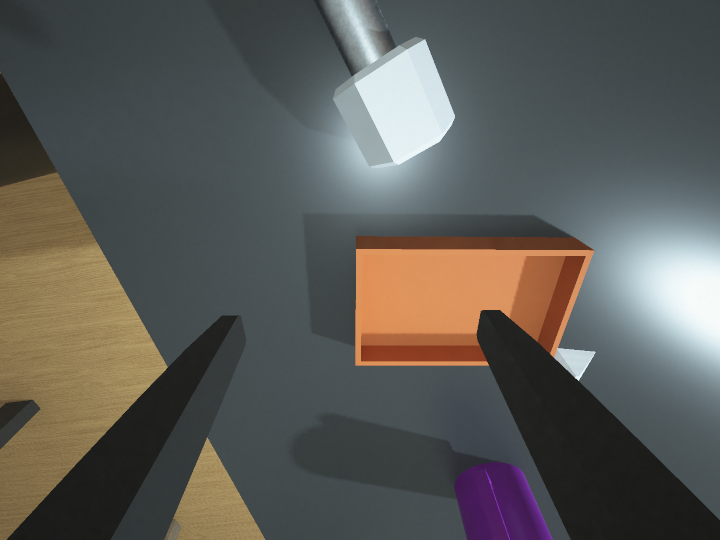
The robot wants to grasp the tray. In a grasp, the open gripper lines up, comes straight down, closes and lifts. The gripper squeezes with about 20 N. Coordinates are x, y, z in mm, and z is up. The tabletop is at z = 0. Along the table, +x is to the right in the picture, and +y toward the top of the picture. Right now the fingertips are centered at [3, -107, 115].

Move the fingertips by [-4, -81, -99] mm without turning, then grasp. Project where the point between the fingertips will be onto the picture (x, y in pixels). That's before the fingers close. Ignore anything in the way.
[353, 330]

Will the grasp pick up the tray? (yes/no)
yes

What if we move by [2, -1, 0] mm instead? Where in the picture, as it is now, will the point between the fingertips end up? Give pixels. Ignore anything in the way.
[365, 326]

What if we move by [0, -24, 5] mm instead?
[361, 386]

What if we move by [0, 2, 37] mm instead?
[363, 413]

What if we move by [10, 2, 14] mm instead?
[394, 349]

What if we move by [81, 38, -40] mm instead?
[564, 184]

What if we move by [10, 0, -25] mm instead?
[384, 286]

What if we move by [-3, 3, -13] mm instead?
[352, 298]

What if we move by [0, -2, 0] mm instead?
[362, 328]
